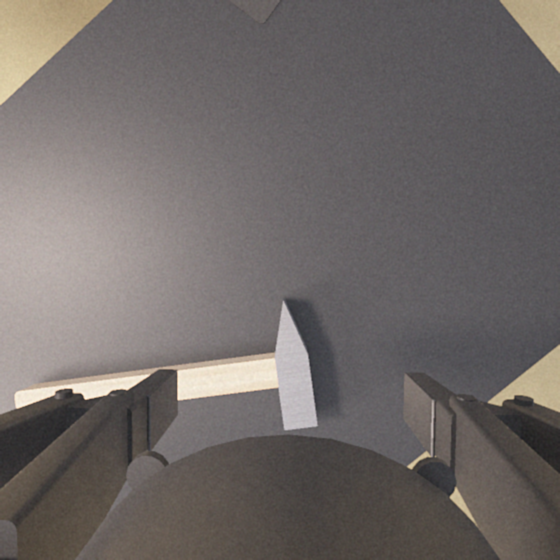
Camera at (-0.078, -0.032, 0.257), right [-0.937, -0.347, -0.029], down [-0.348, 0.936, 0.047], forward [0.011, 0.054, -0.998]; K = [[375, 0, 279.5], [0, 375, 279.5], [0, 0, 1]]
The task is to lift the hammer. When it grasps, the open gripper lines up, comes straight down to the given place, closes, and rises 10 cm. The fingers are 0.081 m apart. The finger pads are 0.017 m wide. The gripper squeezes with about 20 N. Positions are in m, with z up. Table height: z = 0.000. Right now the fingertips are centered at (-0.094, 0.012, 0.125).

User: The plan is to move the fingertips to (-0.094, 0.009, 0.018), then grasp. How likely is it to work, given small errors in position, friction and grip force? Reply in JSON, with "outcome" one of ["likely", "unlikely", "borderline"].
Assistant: {"outcome": "likely"}

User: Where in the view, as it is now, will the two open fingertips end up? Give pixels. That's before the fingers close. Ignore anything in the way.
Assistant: (228, 330) and (355, 331)

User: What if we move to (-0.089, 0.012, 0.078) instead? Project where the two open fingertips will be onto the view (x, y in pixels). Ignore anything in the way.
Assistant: (196, 355) and (364, 357)

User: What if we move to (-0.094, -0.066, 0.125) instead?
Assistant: (251, 187) and (486, 187)

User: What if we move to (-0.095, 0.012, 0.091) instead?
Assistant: (202, 368) and (382, 370)

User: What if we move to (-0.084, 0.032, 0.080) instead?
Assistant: (172, 391) and (340, 394)
